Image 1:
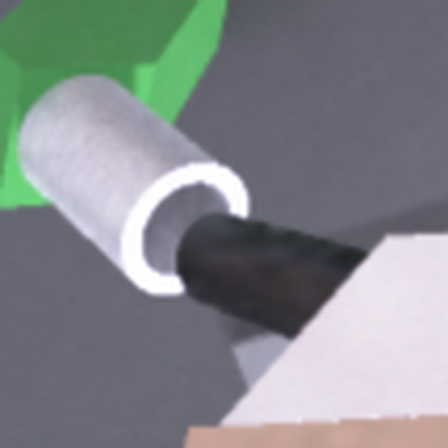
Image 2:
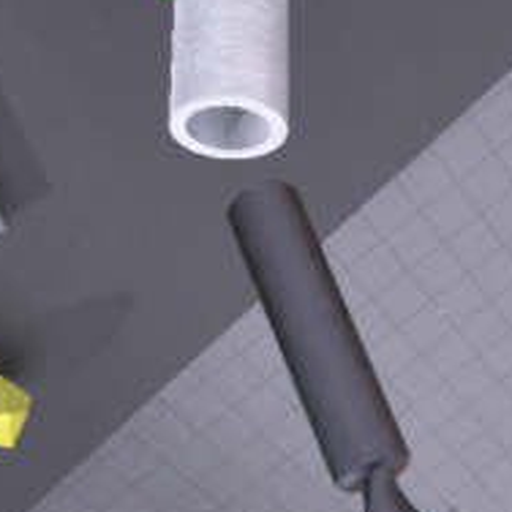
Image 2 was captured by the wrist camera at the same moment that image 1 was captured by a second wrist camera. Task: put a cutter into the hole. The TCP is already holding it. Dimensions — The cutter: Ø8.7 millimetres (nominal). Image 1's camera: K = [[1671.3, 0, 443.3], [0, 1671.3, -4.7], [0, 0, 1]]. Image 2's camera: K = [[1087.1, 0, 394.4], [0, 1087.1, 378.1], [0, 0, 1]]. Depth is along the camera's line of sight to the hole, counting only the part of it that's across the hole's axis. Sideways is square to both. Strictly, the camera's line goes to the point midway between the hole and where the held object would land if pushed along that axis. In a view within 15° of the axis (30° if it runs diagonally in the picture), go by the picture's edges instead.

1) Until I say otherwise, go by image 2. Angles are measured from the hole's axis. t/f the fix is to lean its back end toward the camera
false
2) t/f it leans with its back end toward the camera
true
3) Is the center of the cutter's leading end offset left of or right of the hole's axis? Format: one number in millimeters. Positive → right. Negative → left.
3.8
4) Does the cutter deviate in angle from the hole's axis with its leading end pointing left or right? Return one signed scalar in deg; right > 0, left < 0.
-21
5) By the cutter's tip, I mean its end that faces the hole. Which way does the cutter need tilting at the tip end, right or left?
Right
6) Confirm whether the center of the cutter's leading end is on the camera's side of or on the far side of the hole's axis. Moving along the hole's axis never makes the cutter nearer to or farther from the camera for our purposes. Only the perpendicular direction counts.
camera's side
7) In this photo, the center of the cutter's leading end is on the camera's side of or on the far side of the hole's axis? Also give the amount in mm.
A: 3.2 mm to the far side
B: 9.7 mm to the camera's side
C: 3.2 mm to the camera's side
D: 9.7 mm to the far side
C
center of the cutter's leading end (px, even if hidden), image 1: (214, 257)
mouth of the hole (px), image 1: (186, 229)
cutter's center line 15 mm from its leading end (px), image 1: (291, 283)
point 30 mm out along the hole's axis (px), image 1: (366, 384)
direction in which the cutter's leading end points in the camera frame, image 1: [-0.54, -0.01, 0.84]
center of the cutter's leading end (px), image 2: (260, 199)
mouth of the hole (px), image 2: (228, 129)
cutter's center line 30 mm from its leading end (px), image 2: (356, 432)
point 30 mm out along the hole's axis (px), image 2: (222, 366)
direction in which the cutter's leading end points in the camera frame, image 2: [-0.38, -0.88, 0.30]
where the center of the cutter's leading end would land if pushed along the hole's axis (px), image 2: (261, 116)
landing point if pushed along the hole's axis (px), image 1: (155, 206)
